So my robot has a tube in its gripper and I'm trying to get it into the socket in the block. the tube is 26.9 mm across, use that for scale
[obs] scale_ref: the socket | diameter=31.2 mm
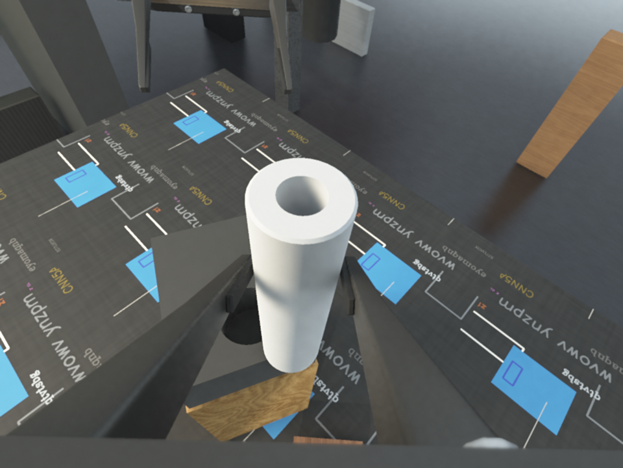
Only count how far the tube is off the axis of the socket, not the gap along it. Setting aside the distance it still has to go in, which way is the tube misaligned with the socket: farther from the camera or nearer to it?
Nearer

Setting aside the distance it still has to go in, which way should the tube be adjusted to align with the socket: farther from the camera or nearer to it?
Farther

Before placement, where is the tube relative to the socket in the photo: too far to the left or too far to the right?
It's too far to the right.

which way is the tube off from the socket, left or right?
right
